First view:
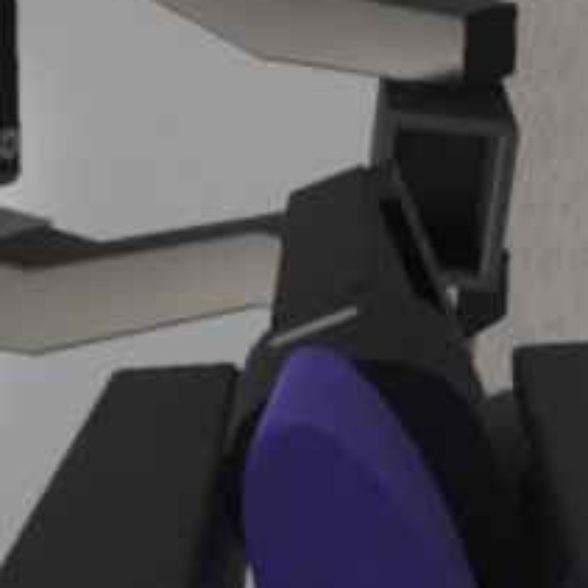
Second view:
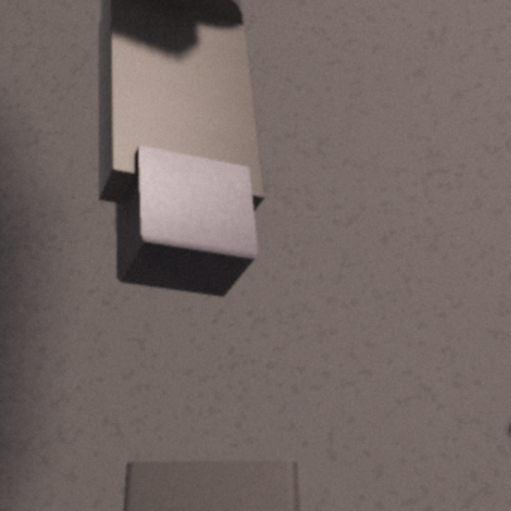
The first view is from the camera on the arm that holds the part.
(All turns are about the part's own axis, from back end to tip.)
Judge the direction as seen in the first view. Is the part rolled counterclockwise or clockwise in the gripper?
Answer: Counterclockwise
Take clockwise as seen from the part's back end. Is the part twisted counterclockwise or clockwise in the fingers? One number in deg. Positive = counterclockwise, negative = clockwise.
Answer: 18.4
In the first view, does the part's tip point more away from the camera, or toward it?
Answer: Away
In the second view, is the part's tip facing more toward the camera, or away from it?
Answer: Toward
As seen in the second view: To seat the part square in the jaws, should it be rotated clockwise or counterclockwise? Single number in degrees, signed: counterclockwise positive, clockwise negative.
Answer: 18.4
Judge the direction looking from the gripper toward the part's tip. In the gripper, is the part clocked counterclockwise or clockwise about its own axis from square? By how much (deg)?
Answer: 18.4° counterclockwise
